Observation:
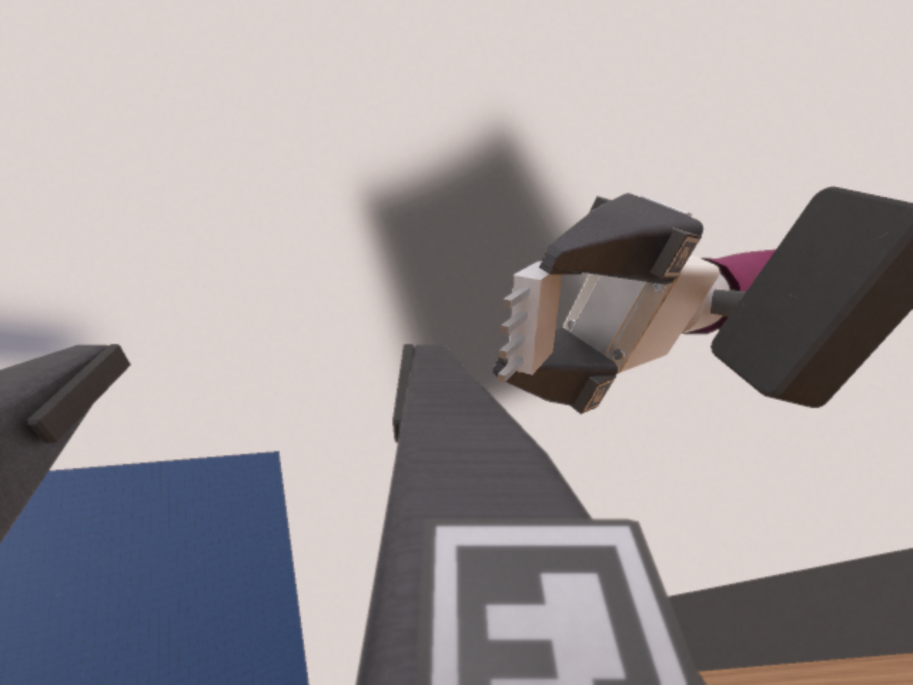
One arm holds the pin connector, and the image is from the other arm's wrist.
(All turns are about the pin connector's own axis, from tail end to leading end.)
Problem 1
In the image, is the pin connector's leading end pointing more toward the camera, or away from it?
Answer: toward
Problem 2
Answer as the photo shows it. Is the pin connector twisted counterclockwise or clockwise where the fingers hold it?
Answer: counterclockwise
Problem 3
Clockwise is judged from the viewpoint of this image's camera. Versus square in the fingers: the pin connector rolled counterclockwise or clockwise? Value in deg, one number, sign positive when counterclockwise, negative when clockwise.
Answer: 17
